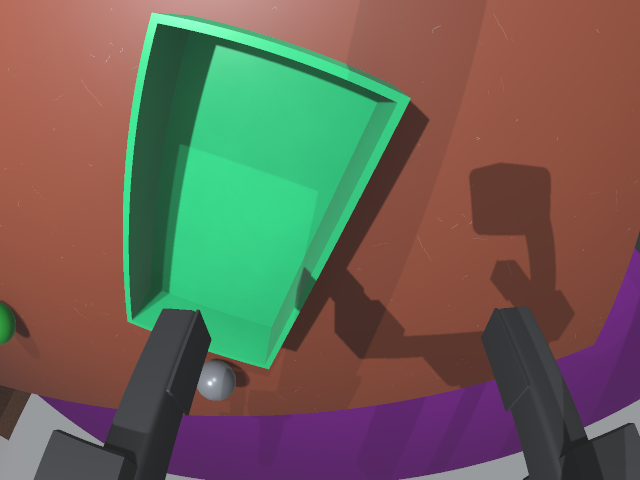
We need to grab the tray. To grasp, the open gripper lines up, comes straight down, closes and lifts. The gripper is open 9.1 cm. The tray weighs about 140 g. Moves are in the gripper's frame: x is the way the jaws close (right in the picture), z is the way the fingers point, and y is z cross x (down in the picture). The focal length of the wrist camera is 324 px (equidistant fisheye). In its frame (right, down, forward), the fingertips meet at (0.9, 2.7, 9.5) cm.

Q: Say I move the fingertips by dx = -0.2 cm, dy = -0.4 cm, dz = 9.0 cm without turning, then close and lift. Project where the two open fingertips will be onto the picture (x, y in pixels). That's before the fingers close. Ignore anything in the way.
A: (252, 187) and (423, 187)

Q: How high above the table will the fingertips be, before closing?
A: 1.3 cm

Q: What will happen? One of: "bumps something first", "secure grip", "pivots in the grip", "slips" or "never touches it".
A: secure grip

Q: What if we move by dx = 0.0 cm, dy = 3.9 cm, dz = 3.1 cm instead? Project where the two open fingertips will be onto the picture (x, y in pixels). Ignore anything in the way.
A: (246, 328) and (440, 328)

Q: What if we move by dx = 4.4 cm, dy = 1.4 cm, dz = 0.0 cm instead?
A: (342, 355) and (566, 335)
